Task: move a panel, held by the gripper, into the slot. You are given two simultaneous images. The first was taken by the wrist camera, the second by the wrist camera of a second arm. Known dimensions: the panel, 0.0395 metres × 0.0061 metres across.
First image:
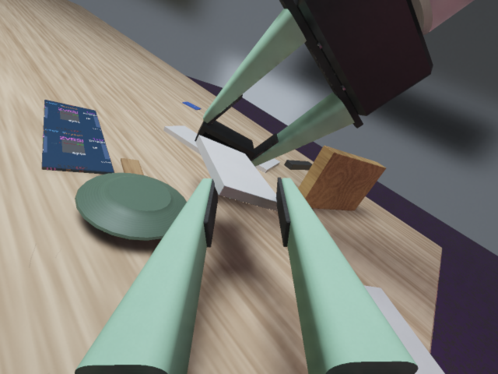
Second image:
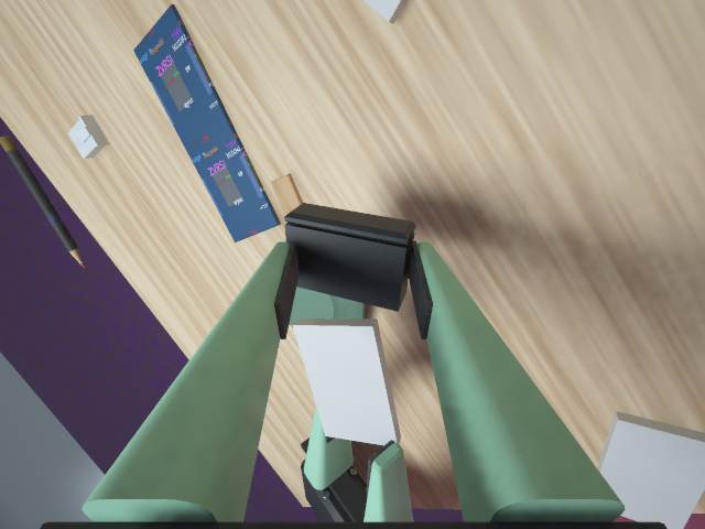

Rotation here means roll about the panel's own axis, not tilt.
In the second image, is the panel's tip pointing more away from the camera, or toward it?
toward
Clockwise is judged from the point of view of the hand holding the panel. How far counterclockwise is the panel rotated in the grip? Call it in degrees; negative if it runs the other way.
-31
